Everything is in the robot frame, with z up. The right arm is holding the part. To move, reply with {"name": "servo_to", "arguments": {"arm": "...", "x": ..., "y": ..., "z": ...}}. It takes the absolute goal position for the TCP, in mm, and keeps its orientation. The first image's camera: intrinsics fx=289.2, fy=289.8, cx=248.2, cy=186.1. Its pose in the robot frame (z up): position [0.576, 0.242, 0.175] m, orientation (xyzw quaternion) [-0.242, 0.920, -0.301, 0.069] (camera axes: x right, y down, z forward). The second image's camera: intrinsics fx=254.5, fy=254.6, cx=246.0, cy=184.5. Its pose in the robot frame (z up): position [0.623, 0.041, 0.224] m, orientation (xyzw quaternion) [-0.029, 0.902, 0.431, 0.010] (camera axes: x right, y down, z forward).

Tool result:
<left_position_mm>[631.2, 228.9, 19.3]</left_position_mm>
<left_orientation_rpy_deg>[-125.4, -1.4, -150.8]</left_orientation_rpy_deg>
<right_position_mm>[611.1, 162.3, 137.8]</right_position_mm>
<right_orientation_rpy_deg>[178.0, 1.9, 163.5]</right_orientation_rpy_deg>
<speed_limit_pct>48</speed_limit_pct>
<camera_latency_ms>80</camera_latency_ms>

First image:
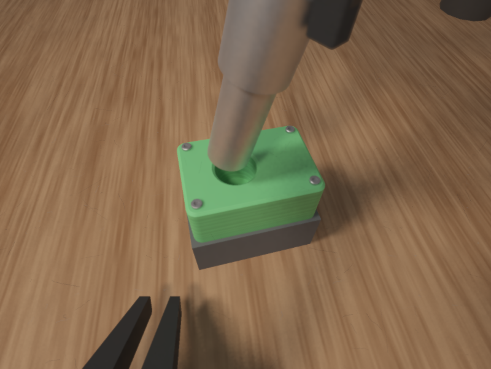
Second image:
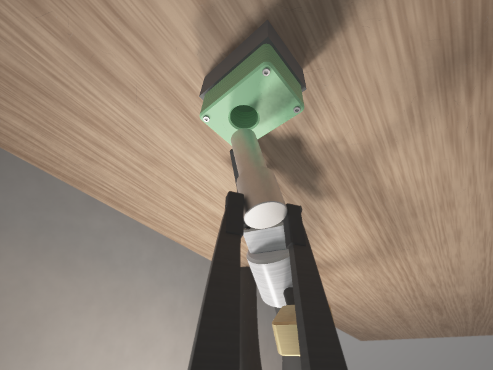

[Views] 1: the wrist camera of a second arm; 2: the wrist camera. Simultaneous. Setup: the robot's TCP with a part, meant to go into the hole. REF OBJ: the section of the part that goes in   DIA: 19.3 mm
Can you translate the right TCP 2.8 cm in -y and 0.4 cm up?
{"name": "servo_to", "arguments": {"arm": "right", "x": 611.1, "y": 134.3, "z": 141.8}}
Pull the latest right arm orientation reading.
[178.0, 1.9, 163.5]
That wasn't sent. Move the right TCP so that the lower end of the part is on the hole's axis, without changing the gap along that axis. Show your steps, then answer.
Now at [611.1, 162.3, 137.8]
Move by [0.7, -6.9, 0.0]
x: 611.1 + 0.7 = 611.8
y: 162.3 - 6.9 = 155.4
z: 137.8 + 0.0 = 137.8
Answer: {"name": "servo_to", "arguments": {"arm": "right", "x": 611.8, "y": 155.4, "z": 137.8}}
